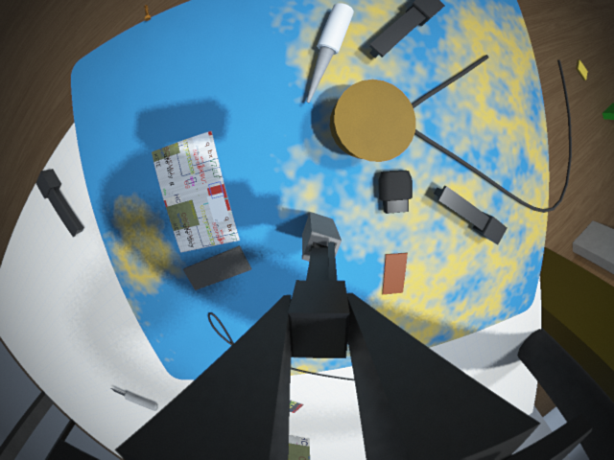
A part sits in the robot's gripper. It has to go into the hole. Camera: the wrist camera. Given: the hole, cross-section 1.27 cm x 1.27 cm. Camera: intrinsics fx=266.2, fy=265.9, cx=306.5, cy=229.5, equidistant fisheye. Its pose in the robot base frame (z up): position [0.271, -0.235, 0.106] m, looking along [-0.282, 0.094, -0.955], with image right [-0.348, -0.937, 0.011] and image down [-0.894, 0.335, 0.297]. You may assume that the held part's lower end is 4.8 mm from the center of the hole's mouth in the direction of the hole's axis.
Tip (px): (322, 252)
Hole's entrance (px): (321, 250)
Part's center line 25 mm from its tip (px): (322, 270)
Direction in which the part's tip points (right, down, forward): [0.07, -0.26, 0.96]
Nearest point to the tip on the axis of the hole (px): (322, 253)
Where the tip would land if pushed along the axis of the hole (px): (322, 249)

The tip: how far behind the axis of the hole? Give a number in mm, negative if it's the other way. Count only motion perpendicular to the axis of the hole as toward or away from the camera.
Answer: -0.7

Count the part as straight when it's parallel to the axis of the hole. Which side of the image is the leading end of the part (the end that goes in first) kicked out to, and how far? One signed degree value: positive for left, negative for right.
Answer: -4°

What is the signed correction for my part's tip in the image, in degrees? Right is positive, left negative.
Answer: -4°

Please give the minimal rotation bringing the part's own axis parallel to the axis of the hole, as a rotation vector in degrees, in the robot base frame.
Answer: [4, -4, 0]

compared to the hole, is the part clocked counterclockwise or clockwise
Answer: counterclockwise

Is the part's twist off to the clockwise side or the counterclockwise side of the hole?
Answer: counterclockwise

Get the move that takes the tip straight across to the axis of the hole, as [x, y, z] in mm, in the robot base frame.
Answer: [-0.6, 0.5, 0.0]

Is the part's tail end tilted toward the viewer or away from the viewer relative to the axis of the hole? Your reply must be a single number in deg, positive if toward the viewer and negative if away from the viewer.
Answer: 3
